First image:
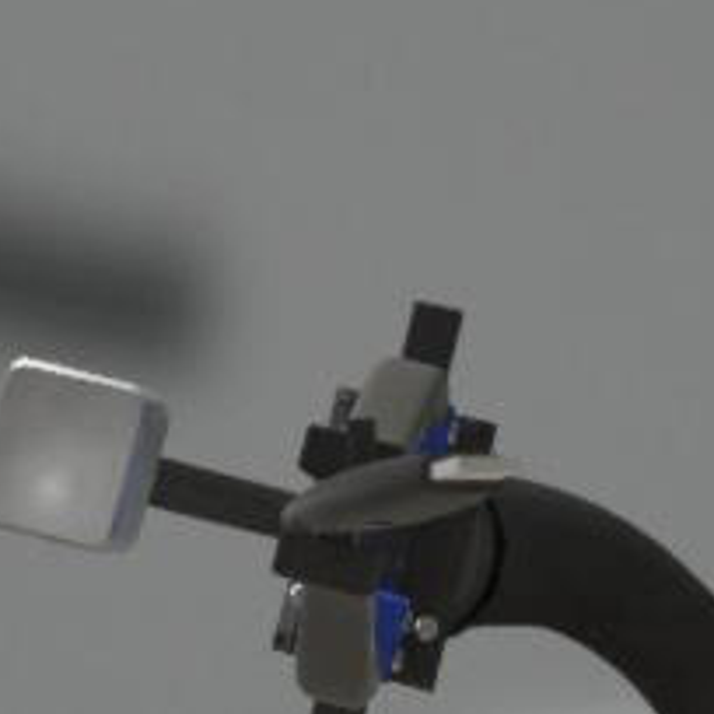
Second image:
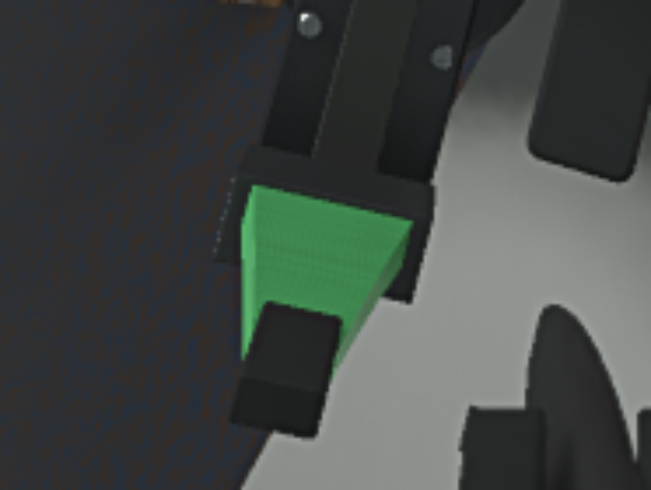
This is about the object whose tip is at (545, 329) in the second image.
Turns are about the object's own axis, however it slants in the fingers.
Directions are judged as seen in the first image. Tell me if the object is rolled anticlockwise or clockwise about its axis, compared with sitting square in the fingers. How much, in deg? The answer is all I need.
14 degrees anticlockwise
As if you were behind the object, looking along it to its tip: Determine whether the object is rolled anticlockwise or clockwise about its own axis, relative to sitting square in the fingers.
clockwise
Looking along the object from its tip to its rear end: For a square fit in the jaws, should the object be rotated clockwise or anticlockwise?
clockwise
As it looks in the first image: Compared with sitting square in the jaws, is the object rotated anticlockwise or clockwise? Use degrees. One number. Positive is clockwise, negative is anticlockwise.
-14
